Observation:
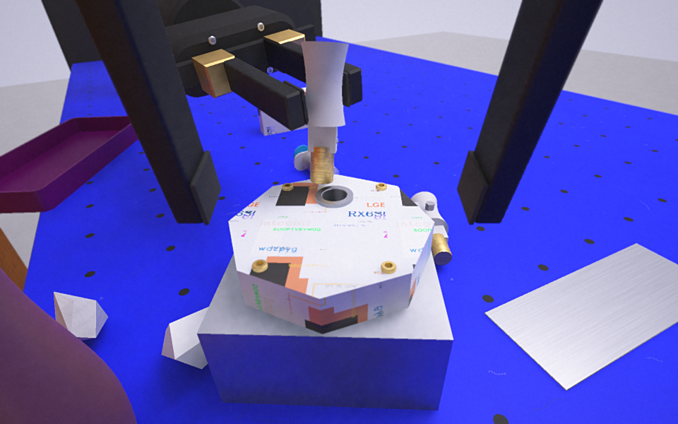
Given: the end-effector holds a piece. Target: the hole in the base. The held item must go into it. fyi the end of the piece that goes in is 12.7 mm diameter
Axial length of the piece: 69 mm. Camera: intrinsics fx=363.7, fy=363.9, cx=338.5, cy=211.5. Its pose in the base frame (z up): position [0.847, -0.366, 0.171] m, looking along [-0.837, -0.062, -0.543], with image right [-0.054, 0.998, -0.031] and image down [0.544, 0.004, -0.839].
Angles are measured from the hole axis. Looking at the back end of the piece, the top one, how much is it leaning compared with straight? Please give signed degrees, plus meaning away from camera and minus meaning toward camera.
+11.0°

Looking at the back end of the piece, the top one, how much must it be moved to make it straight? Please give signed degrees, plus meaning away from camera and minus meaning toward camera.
-11.0°

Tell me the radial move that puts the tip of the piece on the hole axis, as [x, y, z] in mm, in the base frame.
[9.1, 7.3, 0.0]

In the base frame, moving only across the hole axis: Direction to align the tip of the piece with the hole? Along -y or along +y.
+y

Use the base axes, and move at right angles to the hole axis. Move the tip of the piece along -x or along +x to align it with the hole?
+x

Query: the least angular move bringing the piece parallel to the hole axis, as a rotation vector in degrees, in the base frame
[3, 11, 0]

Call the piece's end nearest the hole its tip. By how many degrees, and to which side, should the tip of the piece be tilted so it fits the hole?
4.5° to the right

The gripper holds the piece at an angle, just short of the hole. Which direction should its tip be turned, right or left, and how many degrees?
Right, 4.5 degrees

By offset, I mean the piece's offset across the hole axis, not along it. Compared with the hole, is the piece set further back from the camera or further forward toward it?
Further back

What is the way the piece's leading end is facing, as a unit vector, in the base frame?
[0.20, -0.06, -0.98]
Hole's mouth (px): x=334, y=194
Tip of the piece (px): x=321, y=180
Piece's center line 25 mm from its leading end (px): x=322, y=135
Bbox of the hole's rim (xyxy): [321, 188, 346, 201]
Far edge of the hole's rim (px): x=333, y=188
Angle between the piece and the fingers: 78.5°
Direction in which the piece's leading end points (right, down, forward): [-0.04, 0.93, 0.37]
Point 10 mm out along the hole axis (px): x=333, y=178
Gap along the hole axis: 3.4 mm
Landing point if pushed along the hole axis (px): x=322, y=186
